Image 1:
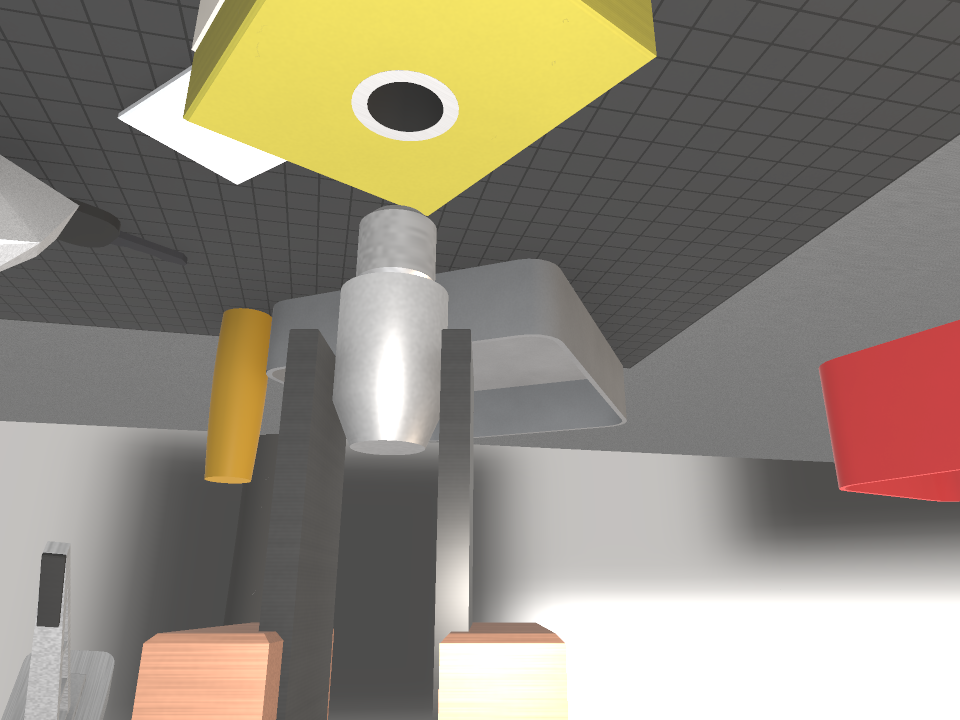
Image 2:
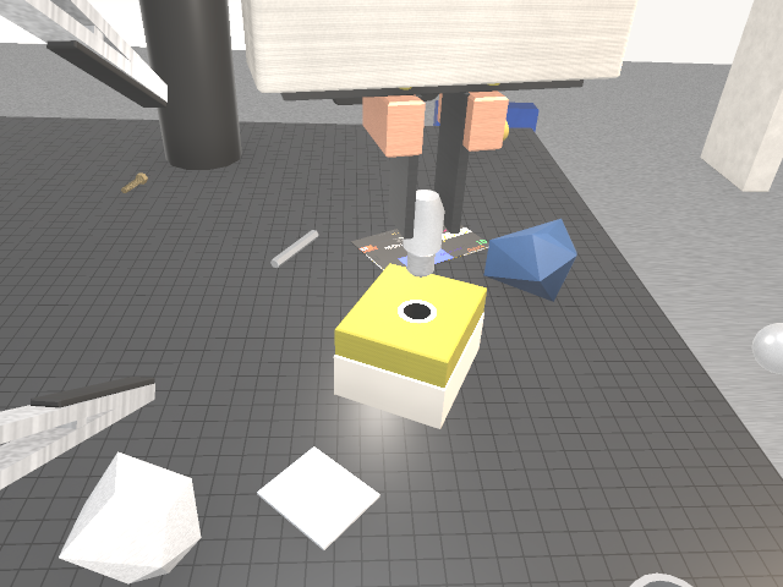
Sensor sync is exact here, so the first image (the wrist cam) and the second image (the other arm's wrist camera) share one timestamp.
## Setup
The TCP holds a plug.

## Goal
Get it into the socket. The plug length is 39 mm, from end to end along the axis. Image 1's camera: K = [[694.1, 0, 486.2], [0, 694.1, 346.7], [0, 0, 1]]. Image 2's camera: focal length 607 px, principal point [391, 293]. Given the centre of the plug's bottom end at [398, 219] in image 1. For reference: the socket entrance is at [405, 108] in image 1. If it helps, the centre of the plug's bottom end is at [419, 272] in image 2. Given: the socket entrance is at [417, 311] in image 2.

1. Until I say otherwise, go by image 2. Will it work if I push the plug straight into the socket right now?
Yes. It's lined up and straight, so slide it straight in.

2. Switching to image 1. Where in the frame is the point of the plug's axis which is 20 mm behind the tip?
[393, 330]

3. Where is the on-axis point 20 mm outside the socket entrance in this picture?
[400, 205]

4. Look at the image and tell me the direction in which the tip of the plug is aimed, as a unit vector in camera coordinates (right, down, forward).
[0.00, -0.94, 0.34]

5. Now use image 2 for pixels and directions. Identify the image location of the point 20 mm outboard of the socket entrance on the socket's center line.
[420, 276]

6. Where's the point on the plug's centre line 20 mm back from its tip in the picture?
[422, 234]

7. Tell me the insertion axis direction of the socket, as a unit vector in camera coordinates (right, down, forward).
[-0.04, 0.83, 0.56]

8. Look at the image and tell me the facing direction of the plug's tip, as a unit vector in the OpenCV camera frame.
[-0.04, 0.83, 0.56]

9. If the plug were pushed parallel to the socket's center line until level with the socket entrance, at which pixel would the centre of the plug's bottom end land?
[416, 311]

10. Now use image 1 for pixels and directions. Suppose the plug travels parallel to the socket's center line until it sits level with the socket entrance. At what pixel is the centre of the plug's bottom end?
[404, 108]

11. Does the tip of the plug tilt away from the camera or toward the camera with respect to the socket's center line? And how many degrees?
0°
